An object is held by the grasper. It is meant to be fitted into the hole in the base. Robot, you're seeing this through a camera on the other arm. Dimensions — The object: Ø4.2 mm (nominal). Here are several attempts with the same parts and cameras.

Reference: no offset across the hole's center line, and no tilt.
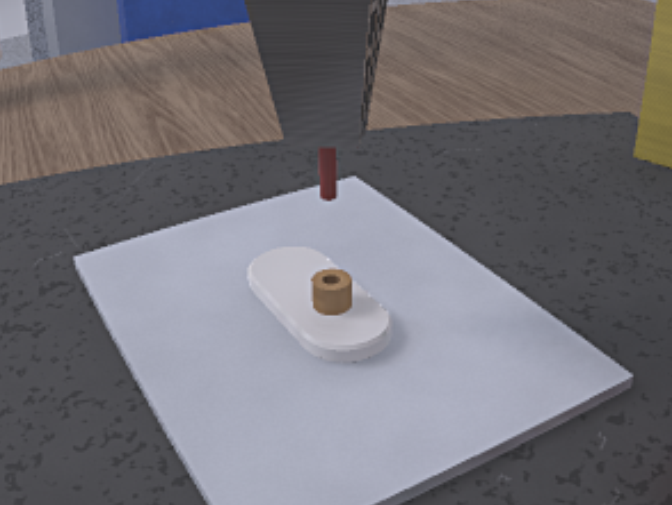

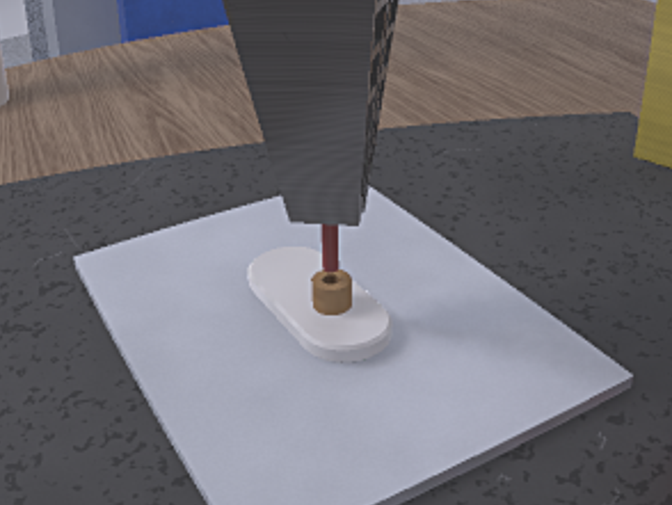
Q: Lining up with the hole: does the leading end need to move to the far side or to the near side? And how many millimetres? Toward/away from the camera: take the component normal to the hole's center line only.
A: 0.0 mm
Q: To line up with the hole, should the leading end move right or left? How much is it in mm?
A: 0.0 mm
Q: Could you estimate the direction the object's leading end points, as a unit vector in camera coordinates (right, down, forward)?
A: [-0.02, 0.81, 0.58]
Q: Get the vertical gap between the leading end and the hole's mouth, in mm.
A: 2.9

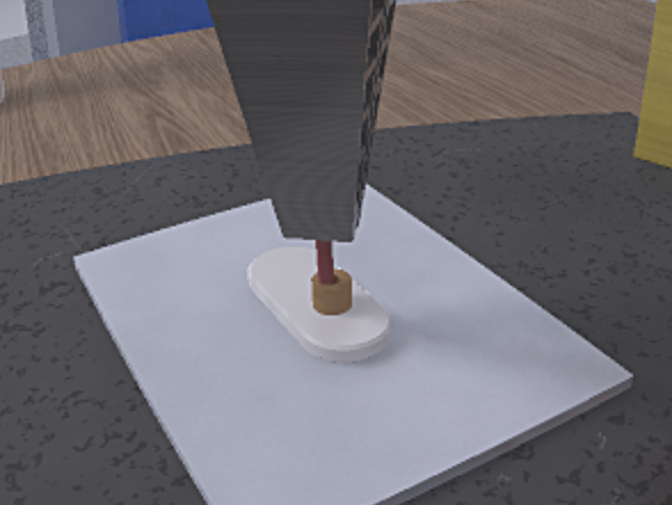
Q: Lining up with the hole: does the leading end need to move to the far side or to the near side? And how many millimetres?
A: 1.5 mm to the far side
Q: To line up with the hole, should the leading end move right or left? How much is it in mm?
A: 1.4 mm right
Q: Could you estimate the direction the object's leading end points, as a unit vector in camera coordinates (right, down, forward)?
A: [-0.01, 0.77, 0.64]
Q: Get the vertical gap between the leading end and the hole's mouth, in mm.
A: 0.4

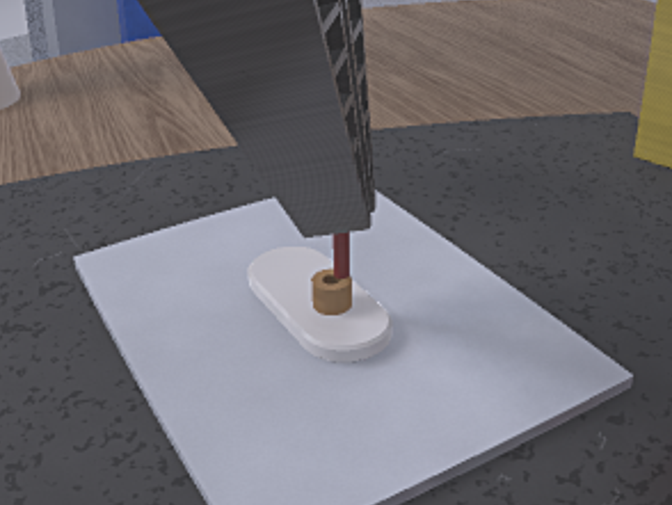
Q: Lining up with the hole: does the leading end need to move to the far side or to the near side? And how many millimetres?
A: 1.4 mm to the near side
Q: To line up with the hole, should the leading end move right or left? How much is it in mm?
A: 2.8 mm left
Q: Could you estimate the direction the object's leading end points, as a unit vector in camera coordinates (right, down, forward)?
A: [-0.02, 0.79, 0.61]
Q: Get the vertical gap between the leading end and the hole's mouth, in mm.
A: 0.2

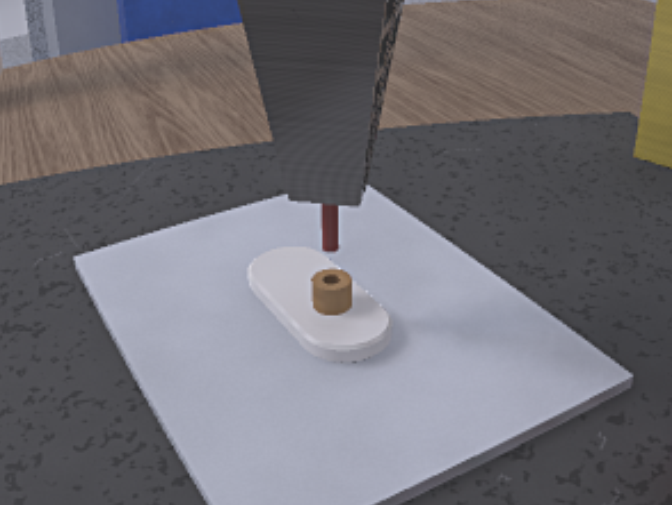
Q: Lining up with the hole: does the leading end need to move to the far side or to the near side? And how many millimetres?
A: 0.2 mm to the far side
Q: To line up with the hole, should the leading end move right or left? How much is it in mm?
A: 0.1 mm left
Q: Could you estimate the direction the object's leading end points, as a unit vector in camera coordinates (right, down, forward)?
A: [-0.03, 0.79, 0.61]
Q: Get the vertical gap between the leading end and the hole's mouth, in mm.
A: 9.0

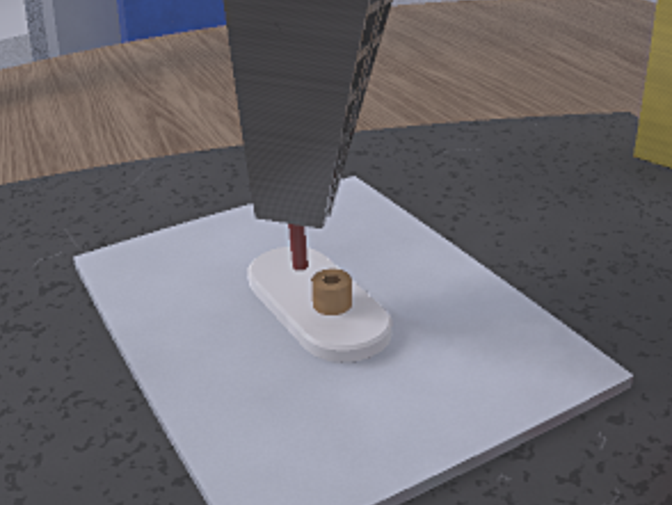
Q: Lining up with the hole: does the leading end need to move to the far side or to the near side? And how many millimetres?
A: 2.9 mm to the near side
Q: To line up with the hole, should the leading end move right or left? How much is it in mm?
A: 7.8 mm right
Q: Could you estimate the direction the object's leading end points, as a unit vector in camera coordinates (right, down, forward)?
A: [0.01, 0.80, 0.60]
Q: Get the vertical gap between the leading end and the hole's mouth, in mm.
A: 2.2

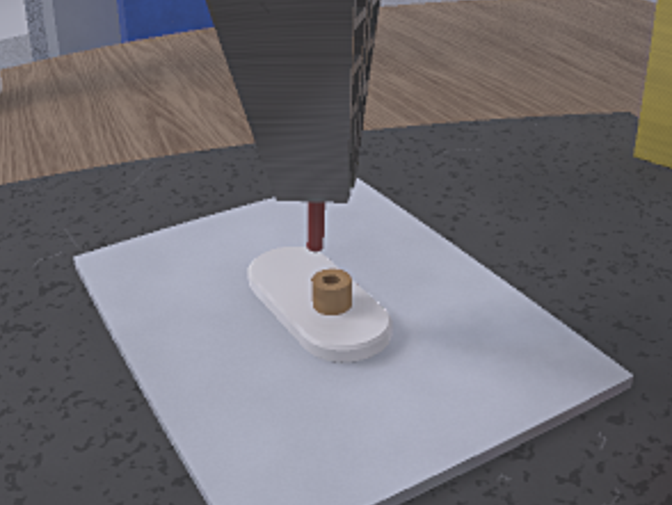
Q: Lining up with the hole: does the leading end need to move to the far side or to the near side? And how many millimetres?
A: 3.6 mm to the far side
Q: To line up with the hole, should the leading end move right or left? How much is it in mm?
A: 3.8 mm right
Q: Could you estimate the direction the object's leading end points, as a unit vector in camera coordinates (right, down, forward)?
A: [-0.09, 0.79, 0.61]
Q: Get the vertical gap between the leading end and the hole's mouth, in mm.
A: 11.4

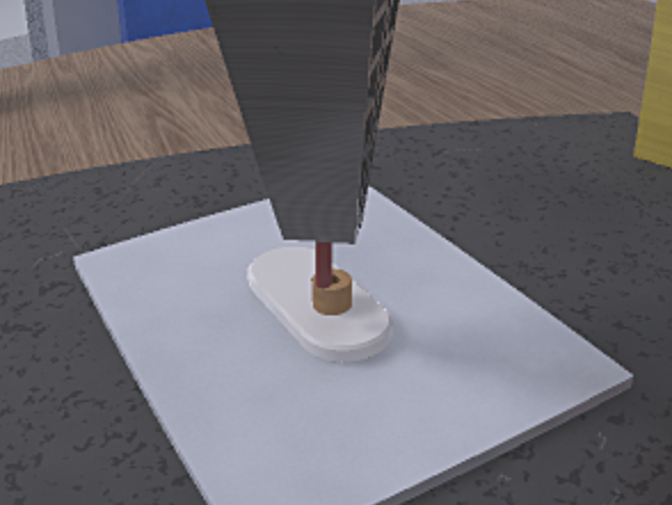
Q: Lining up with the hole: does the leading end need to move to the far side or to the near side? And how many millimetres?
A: 8.9 mm to the far side
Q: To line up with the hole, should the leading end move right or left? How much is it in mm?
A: 2.0 mm right
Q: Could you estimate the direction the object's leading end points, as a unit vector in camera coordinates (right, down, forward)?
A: [-0.07, 0.77, 0.63]
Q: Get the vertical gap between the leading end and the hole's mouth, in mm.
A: 4.1
